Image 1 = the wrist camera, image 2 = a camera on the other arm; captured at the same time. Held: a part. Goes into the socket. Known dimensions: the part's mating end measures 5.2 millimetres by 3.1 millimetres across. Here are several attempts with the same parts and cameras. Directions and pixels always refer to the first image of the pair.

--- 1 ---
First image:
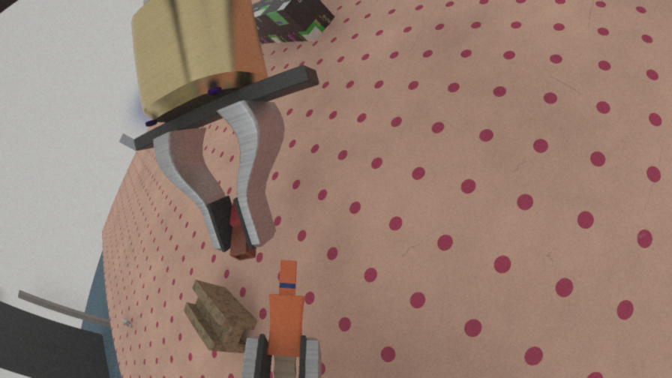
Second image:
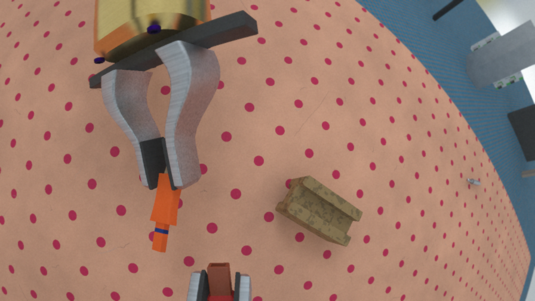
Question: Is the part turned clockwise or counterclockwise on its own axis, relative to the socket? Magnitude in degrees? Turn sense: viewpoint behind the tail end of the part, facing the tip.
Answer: Clockwise, 25 degrees
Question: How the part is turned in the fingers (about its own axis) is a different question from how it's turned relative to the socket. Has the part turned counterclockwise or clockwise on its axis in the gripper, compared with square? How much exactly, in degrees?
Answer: Clockwise, 1 degree
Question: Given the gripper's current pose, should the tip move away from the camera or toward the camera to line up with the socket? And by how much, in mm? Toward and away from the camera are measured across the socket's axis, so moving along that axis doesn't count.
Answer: Away, 17.1 mm
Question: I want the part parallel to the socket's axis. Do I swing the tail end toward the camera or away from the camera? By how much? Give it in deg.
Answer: Toward, 16 degrees
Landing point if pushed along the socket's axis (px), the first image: (289, 242)
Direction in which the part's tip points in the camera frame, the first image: [0.03, -0.95, 0.31]

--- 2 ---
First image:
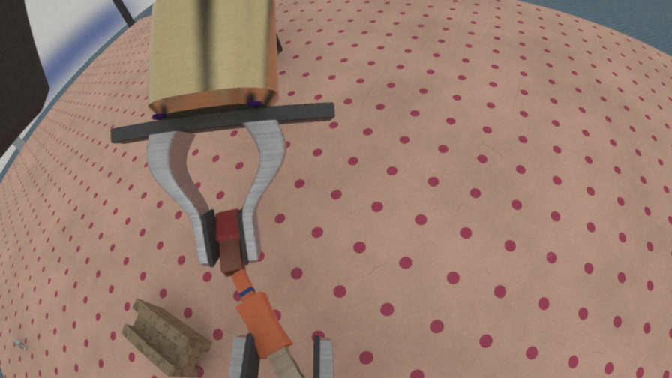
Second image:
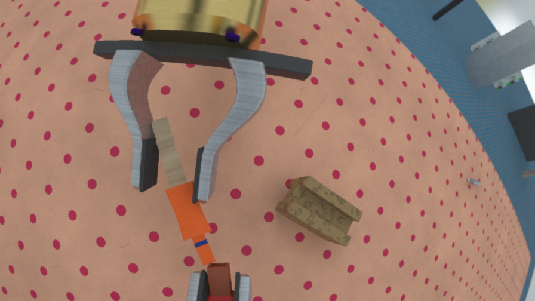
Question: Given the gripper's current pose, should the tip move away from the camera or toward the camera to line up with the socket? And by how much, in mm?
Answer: Away, 4.3 mm
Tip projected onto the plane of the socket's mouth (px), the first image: (237, 267)
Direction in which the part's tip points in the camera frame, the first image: [-0.51, -0.69, 0.50]

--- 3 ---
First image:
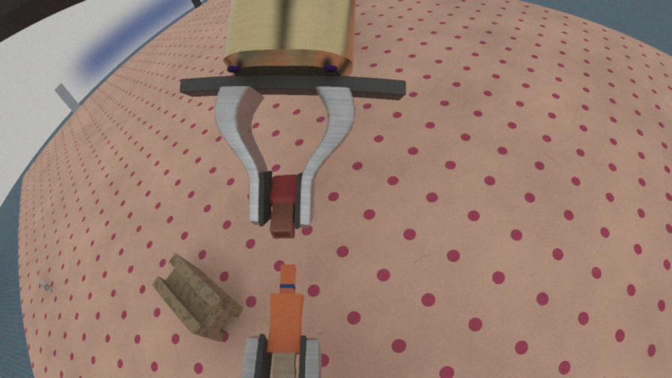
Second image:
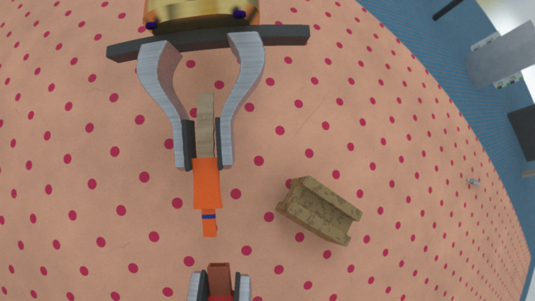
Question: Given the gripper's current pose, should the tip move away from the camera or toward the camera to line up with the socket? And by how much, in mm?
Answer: Toward, 2.2 mm
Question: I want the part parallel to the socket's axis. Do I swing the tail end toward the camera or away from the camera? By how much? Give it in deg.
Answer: 0 degrees
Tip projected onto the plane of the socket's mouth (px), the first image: (290, 238)
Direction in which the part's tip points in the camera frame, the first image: [-0.02, -0.79, 0.61]

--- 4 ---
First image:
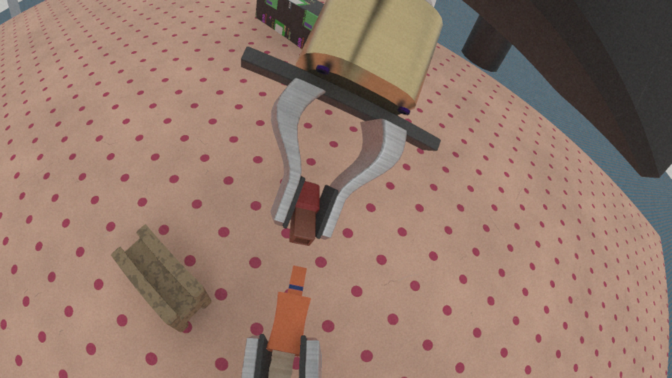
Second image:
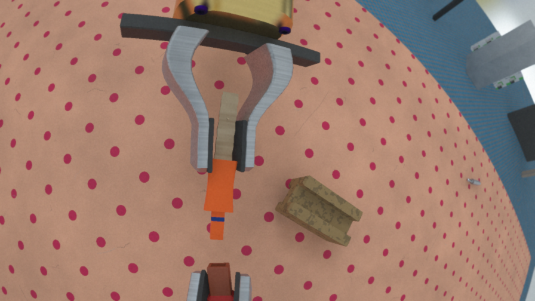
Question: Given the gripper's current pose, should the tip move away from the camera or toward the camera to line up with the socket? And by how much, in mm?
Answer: Toward, 1.5 mm
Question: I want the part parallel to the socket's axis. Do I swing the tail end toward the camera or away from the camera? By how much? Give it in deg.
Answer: Away, 3 degrees
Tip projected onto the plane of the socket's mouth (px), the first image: (300, 242)
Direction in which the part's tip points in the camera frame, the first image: [0.11, -0.74, 0.66]
